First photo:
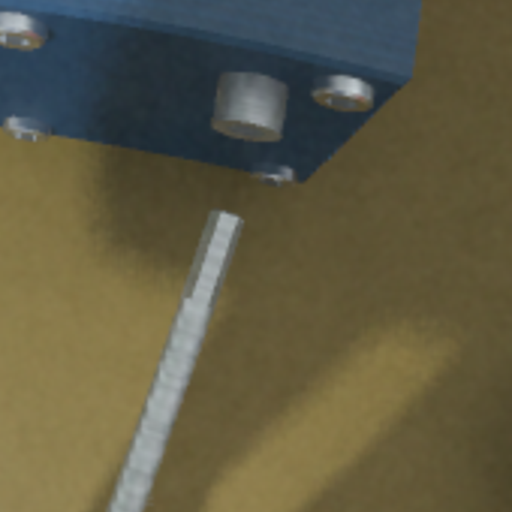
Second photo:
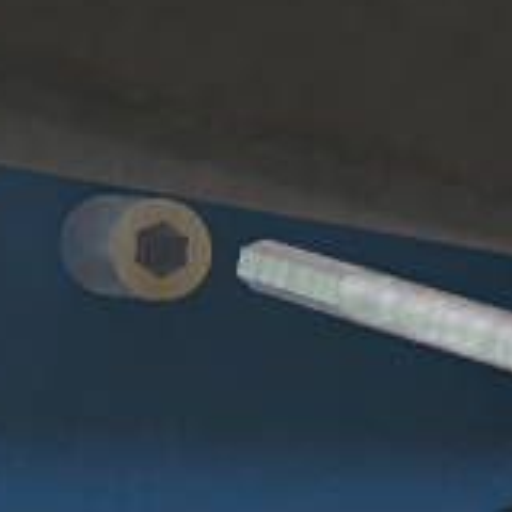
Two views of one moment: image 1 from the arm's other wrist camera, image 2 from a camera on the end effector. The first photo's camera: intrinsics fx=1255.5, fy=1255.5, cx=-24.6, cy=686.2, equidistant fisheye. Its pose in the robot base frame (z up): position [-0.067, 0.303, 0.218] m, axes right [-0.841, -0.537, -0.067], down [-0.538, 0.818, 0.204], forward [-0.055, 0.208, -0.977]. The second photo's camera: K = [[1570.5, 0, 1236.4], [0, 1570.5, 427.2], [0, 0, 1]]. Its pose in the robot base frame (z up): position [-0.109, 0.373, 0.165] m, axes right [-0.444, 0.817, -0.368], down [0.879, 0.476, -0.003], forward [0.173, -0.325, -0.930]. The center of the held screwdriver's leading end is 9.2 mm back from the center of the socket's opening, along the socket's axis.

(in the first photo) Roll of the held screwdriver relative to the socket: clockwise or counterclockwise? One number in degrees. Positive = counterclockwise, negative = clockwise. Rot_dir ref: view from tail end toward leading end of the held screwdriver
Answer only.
-2.3

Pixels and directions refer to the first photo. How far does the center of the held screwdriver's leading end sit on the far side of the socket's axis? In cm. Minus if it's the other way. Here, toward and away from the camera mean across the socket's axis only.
+0.1

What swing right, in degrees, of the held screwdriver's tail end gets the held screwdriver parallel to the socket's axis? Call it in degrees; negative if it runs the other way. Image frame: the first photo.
+9.0

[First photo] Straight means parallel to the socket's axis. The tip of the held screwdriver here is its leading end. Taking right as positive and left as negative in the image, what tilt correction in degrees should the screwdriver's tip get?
-9.0°
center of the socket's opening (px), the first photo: x=246, y=131
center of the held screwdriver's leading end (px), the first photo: x=227, y=214
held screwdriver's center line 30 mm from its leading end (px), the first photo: x=134, y=483
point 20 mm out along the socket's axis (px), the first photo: x=215, y=314
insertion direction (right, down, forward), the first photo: [0.17, -0.96, -0.21]
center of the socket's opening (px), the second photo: x=162, y=249
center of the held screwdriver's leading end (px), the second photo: x=257, y=263
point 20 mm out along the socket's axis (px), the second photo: x=361, y=266
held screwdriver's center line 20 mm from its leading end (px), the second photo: x=470, y=328
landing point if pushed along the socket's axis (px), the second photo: x=169, y=256
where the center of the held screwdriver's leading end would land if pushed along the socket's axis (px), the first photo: x=241, y=131

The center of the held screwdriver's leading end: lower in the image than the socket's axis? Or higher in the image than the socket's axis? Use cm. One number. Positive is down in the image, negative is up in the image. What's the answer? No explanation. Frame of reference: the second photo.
0.0

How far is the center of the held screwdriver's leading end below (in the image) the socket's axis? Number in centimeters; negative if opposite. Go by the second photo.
0.0
